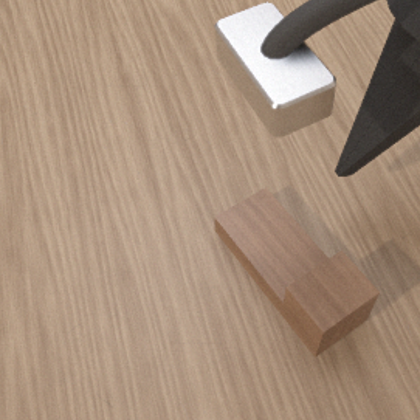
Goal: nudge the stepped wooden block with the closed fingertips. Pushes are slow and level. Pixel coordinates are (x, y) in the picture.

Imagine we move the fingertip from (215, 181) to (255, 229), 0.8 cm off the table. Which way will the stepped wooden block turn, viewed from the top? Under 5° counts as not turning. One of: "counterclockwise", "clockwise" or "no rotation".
no rotation
